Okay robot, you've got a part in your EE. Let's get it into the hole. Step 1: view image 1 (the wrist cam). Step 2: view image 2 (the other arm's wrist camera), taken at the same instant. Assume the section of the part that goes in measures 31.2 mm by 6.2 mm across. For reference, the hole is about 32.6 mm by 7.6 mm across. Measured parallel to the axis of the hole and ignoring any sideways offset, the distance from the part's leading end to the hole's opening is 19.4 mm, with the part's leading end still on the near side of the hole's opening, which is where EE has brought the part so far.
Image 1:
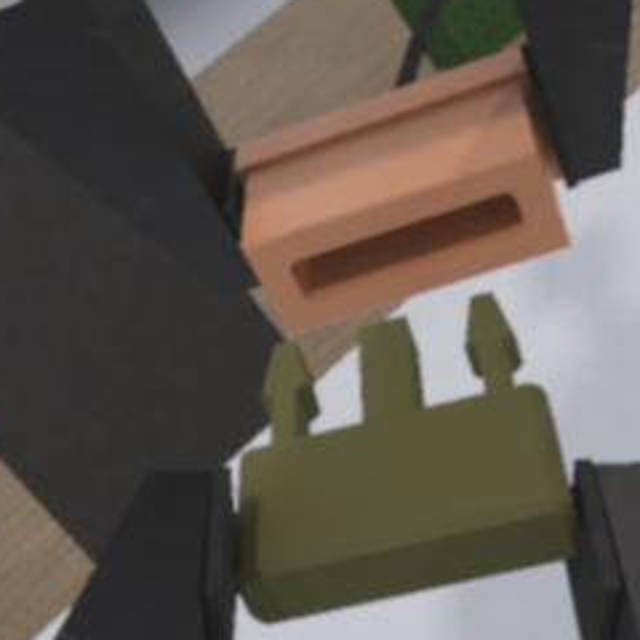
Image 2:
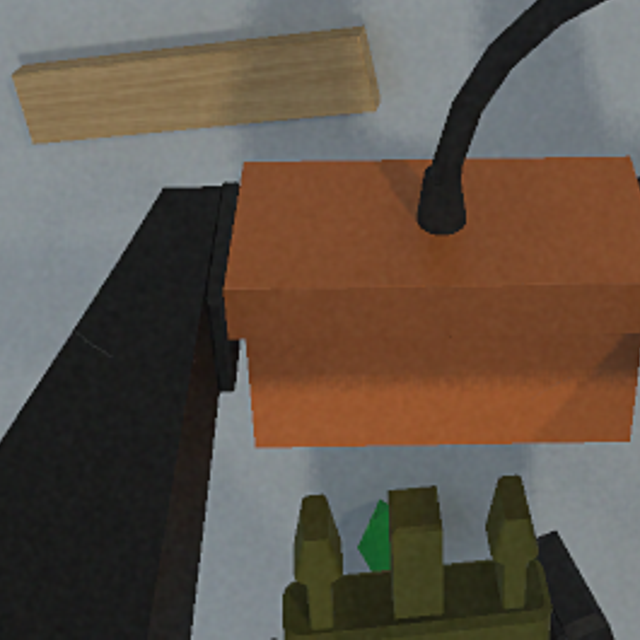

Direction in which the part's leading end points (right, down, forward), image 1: [-0.02, -0.55, 0.84]
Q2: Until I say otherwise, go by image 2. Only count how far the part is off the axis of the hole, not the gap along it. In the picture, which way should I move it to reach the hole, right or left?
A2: right
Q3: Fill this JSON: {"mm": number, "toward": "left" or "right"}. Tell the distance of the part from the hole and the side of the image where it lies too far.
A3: {"mm": 3, "toward": "left"}
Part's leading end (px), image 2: (414, 507)
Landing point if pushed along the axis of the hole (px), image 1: (382, 245)
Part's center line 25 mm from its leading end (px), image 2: (416, 629)
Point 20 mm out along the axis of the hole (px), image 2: (437, 497)
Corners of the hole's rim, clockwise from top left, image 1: (286, 264), (512, 189), (529, 232), (307, 304)
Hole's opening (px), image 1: (407, 248)
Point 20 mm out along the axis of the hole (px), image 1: (415, 343)
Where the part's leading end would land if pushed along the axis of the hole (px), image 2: (414, 398)
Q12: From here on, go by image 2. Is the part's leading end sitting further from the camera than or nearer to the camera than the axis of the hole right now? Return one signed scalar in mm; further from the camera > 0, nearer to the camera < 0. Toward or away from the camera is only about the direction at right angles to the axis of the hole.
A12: -2
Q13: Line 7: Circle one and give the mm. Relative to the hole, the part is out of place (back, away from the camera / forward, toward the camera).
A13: Forward, toward the camera, 2 mm
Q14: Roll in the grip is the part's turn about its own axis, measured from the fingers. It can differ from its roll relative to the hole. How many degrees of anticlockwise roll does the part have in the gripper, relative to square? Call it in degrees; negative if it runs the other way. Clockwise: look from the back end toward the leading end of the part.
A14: 16
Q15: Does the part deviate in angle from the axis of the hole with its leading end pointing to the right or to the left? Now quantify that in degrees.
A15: Left, 1°
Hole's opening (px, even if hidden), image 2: (439, 385)
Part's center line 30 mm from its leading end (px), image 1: (402, 522)
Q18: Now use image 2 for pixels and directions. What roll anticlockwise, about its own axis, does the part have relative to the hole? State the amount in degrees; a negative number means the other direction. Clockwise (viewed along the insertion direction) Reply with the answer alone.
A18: -5
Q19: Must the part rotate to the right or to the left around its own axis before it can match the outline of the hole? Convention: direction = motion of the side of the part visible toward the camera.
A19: Left
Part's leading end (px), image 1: (388, 337)
